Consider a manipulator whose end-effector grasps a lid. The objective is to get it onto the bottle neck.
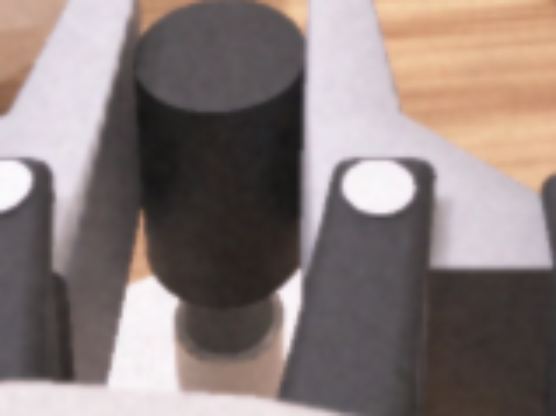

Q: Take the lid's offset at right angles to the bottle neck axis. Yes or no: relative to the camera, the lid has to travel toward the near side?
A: Yes
